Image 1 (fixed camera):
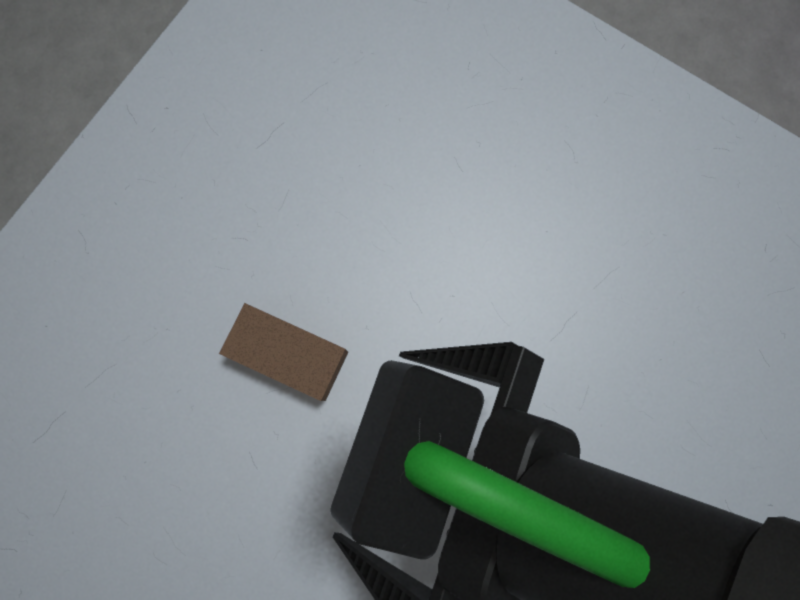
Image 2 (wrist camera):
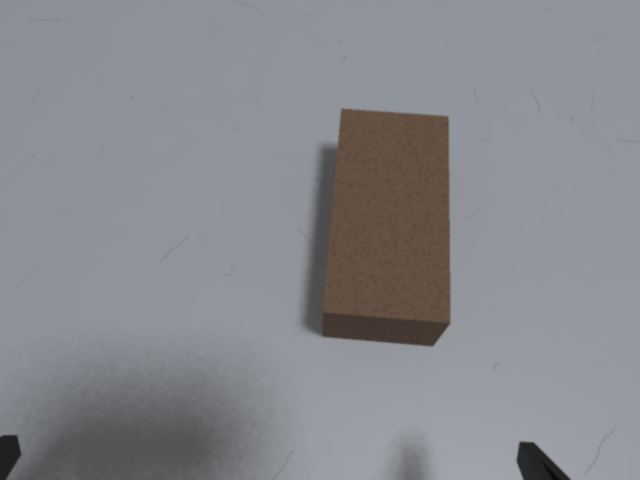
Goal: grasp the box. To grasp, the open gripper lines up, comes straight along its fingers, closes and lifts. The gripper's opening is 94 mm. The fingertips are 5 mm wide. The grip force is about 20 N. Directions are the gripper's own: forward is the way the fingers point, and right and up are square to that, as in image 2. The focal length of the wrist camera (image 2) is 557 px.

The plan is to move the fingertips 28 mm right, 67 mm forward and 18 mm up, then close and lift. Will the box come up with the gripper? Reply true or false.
true

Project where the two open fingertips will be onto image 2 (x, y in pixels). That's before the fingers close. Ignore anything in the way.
(223, 236) and (549, 239)

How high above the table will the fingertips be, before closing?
16 mm

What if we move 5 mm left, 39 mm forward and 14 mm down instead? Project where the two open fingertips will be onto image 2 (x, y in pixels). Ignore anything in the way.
(87, 385) and (444, 390)

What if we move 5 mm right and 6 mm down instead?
(53, 471) and (541, 477)
